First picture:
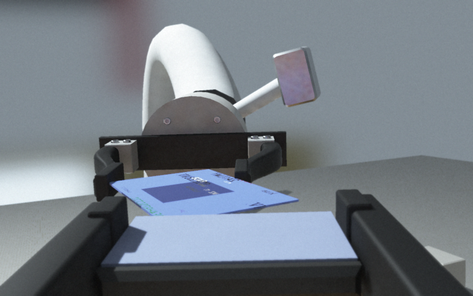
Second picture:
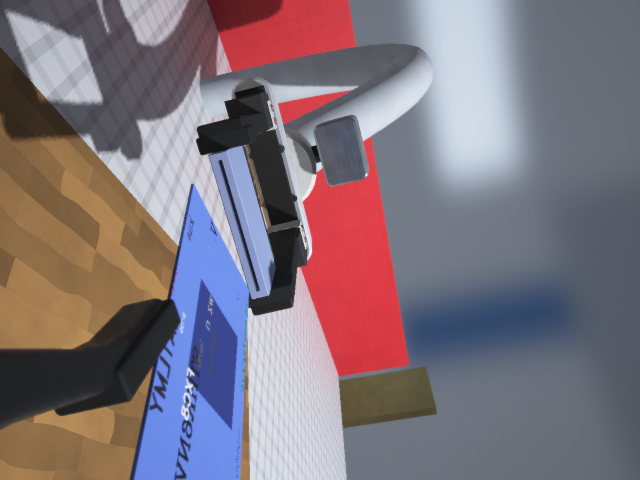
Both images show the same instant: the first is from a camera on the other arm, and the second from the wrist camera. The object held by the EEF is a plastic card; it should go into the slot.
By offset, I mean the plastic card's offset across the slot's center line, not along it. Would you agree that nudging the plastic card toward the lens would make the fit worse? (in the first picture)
No
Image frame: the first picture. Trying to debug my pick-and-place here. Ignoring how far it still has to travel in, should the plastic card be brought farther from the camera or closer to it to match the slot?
Closer
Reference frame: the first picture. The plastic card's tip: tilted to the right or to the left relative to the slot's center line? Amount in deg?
28 degrees right
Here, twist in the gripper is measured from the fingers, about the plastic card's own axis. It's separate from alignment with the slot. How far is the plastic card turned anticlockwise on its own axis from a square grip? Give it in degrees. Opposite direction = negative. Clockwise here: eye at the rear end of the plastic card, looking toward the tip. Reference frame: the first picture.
-1
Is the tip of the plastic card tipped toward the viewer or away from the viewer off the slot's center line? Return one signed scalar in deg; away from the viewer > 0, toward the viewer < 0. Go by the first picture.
-6
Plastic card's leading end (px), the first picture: (236, 211)
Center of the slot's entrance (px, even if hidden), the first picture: (233, 225)
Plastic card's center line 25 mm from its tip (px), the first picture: (208, 198)
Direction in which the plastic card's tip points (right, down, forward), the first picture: [0.47, 0.09, -0.88]
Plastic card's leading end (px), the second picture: (223, 242)
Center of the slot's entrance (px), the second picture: (239, 228)
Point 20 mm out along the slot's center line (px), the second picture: (230, 242)
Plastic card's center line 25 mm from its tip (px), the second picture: (217, 299)
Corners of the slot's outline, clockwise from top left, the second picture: (218, 162), (222, 161), (259, 289), (255, 290)
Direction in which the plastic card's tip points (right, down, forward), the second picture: [-0.07, -0.70, 0.71]
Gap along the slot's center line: 20.5 mm
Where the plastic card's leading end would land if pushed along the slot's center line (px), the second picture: (233, 228)
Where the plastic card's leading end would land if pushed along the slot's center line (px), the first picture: (235, 232)
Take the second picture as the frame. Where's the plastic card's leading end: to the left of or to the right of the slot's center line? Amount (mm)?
2.4 mm left
